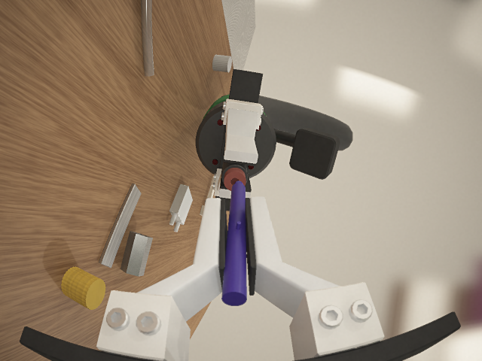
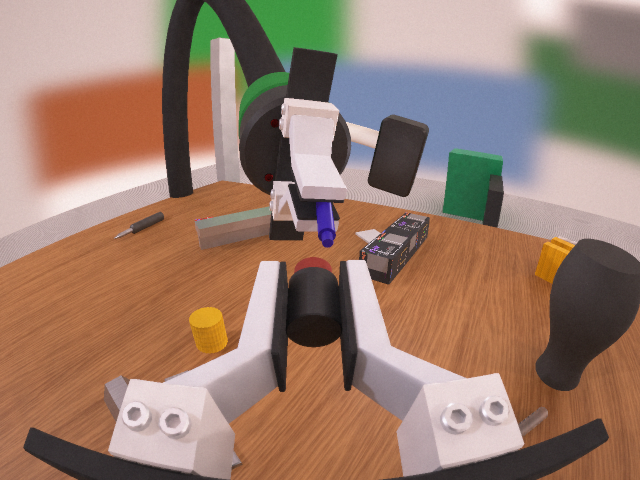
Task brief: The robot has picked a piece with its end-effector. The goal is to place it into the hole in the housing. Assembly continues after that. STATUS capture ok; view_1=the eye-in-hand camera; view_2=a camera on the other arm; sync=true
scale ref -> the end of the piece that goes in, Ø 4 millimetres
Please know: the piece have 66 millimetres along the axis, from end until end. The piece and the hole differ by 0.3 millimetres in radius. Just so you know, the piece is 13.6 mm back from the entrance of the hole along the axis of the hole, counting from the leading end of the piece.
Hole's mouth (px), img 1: [234, 181]
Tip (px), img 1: [238, 184]
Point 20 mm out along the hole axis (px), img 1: [235, 200]
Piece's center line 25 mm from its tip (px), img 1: [237, 212]
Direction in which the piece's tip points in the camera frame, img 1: [0.01, -0.43, 0.90]
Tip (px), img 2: [327, 243]
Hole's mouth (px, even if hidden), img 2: [313, 271]
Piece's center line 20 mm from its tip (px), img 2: [324, 215]
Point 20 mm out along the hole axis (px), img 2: [312, 235]
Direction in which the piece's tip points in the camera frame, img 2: [0.04, 0.56, -0.83]
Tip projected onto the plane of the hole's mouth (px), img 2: [329, 269]
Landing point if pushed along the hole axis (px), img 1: [238, 173]
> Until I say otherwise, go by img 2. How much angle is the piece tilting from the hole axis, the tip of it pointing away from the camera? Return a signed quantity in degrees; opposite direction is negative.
-2
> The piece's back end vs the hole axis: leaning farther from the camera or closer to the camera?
Farther
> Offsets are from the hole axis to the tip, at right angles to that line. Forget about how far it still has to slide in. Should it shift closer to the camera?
No
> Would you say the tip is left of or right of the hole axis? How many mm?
5.3 mm right
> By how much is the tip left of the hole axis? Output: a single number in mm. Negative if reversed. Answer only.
-5.3
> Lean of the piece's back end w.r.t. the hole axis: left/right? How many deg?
1° left
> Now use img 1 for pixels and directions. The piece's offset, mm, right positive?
1.9 mm
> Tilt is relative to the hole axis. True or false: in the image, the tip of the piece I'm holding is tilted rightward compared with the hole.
True
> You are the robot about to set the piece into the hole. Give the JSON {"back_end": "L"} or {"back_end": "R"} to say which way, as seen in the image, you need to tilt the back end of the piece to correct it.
{"back_end": "R"}
